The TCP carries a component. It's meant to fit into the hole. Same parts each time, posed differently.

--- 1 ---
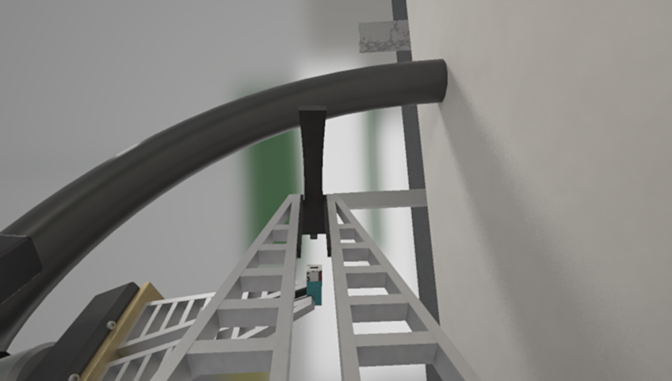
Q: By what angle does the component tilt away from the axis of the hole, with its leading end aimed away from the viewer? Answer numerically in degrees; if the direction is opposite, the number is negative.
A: 0
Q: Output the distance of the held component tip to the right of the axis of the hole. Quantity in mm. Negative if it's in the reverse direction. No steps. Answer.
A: 0.0
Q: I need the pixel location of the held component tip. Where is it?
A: (313, 239)
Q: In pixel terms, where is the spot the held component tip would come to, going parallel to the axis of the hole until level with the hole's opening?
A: (314, 267)
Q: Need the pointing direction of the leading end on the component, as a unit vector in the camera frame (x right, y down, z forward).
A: [-0.02, 0.90, 0.43]

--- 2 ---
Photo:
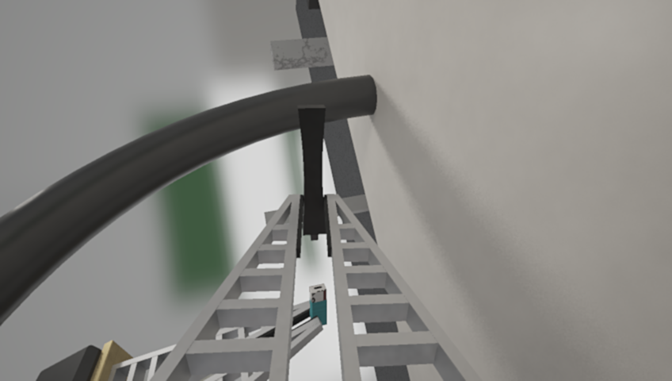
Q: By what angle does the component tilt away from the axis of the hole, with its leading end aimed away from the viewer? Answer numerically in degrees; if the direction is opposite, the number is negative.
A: -1
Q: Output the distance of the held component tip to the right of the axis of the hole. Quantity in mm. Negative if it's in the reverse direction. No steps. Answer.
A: -1.2
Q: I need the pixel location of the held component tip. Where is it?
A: (314, 240)
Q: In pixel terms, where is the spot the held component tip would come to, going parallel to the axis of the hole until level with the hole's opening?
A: (315, 285)
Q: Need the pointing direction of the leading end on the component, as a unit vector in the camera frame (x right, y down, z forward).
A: [0.00, 0.92, 0.38]

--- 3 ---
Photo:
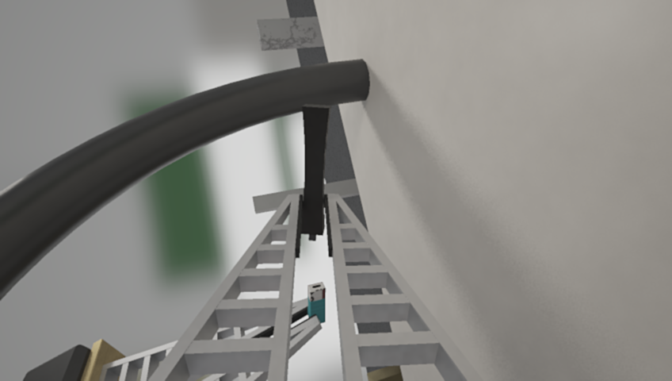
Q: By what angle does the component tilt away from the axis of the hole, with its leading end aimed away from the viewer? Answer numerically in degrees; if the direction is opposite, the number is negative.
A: -5
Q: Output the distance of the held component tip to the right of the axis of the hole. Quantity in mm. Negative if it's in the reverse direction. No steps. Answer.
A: -1.9
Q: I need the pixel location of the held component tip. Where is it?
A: (312, 240)
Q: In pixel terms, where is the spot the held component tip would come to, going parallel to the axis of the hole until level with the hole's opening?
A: (312, 278)
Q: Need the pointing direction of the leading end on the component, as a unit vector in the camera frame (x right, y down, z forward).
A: [-0.06, 0.93, 0.35]
